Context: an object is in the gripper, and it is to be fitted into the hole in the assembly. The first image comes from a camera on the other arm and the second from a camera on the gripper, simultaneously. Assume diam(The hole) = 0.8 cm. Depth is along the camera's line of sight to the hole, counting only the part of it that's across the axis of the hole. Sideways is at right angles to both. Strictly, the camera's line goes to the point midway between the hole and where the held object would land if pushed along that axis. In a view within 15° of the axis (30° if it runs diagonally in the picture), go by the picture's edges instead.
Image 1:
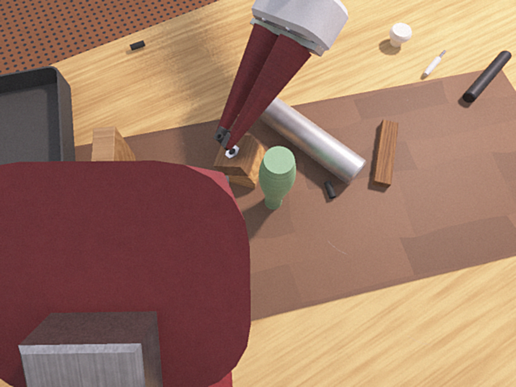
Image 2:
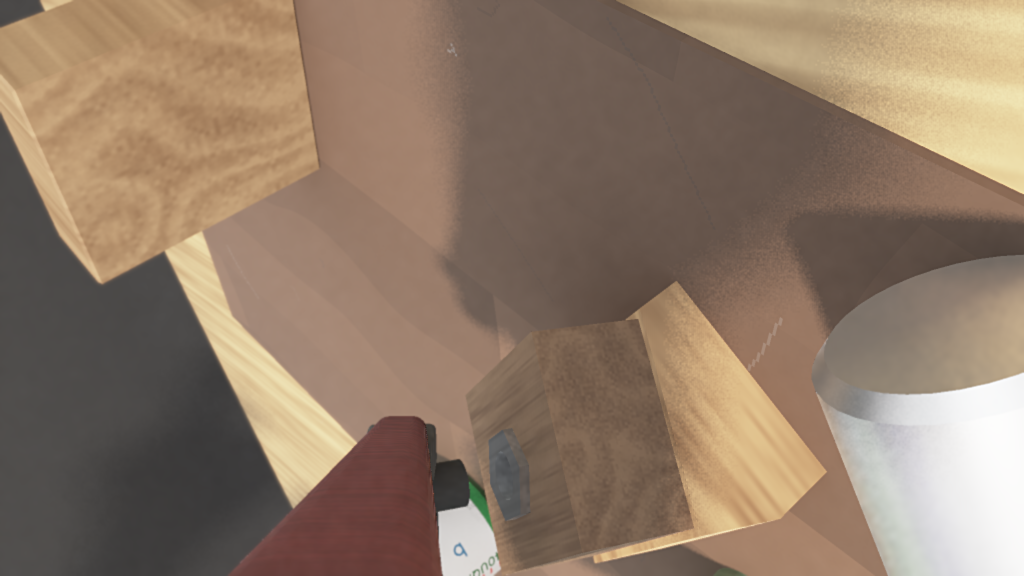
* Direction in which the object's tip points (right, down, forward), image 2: [0.93, -0.10, 0.36]
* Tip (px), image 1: (228, 147)
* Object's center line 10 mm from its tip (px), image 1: (223, 141)
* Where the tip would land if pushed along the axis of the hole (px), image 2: (503, 475)
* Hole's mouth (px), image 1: (232, 151)
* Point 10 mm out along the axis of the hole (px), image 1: (227, 145)
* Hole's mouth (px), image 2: (504, 475)

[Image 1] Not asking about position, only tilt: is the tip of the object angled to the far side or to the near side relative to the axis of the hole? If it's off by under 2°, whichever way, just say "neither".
neither
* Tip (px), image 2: (461, 482)
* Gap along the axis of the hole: 7.3 mm
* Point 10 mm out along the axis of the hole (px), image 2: (446, 486)
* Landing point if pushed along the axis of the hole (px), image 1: (231, 151)
